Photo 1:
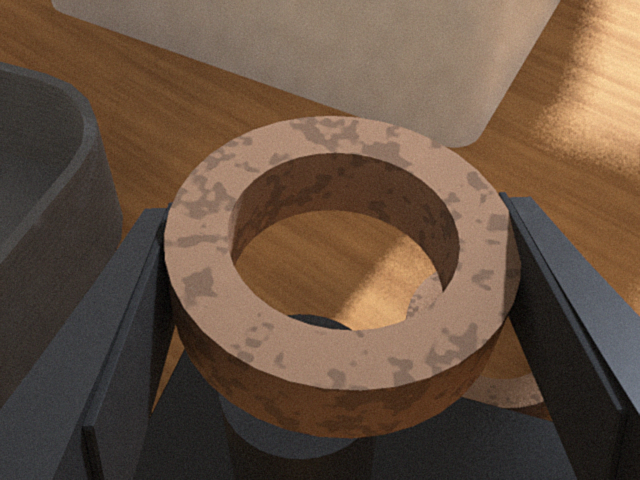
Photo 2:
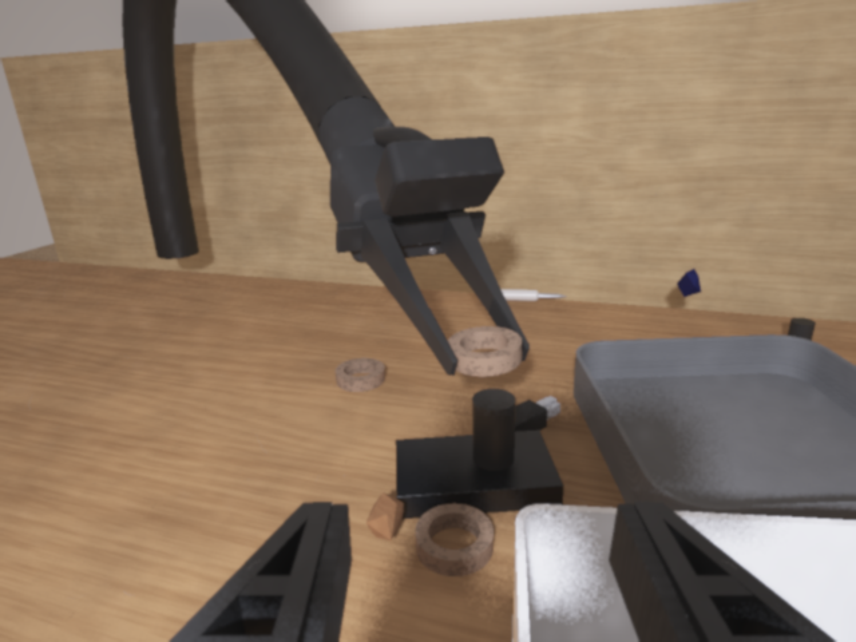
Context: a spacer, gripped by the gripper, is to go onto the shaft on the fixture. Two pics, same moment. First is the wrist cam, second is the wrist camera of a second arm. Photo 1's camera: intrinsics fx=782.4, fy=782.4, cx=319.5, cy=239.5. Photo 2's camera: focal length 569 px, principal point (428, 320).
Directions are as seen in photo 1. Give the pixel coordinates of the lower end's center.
(337, 289)
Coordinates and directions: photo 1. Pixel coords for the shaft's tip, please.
(300, 381)
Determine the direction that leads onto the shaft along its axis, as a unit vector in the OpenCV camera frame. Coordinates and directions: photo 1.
[-0.01, 0.65, 0.76]
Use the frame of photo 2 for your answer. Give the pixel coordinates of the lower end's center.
(485, 358)
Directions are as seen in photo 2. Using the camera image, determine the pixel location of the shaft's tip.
(493, 398)
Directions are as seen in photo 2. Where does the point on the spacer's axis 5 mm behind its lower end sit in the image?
(484, 349)
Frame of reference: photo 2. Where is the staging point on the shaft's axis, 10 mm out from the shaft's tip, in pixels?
(494, 381)
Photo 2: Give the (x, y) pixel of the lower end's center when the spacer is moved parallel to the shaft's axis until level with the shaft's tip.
(485, 399)
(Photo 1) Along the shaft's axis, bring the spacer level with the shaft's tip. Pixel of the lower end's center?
(332, 391)
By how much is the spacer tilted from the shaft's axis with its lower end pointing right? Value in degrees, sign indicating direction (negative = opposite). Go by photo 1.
-3
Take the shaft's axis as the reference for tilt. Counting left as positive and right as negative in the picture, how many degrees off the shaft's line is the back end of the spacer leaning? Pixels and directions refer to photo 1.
-3°
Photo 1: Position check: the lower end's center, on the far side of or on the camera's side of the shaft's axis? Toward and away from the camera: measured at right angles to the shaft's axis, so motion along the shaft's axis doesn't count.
Camera's side
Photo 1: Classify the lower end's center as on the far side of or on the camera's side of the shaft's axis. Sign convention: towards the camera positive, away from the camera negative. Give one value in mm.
+1.5
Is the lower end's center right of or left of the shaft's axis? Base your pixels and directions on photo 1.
Right
